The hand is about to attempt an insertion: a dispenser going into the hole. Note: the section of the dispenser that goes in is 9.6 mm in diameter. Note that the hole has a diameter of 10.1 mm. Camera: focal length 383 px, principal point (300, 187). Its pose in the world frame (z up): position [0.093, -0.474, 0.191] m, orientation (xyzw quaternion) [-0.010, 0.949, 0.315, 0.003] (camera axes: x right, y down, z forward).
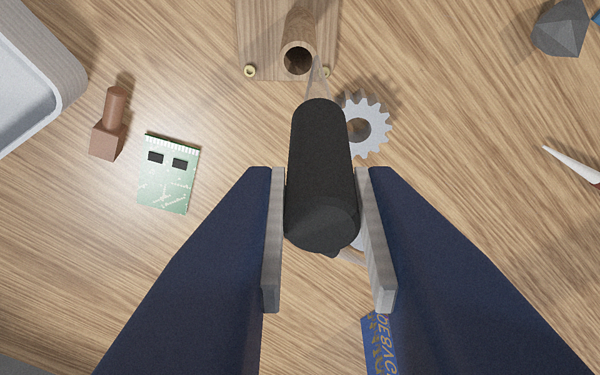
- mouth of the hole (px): (298, 61)
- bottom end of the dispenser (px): (316, 57)
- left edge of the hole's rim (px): (283, 61)
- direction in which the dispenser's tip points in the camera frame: [0.03, -0.62, 0.79]
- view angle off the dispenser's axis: 19°
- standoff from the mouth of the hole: 3 mm
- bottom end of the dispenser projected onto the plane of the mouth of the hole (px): (316, 54)

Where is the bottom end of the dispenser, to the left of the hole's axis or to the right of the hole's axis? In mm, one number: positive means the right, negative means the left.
+6

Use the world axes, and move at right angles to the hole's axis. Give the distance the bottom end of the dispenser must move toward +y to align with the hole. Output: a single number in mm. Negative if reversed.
+2

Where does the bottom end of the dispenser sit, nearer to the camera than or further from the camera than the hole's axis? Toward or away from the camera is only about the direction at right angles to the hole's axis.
nearer

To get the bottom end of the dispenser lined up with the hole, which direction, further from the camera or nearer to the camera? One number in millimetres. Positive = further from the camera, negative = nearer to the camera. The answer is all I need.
+2

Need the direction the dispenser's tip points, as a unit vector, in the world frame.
[-0.01, -0.02, -1.00]

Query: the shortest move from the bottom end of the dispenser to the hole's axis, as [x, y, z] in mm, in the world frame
[6.3, 2.2, 0.0]

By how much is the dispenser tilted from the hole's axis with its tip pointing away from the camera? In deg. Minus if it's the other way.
-1

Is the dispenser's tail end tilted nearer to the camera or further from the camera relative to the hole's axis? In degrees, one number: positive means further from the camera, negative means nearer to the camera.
+1

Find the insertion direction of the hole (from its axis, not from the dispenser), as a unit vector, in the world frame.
[0.00, 0.00, -1.00]

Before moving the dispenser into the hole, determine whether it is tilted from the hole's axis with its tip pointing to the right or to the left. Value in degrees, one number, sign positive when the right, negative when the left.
+1
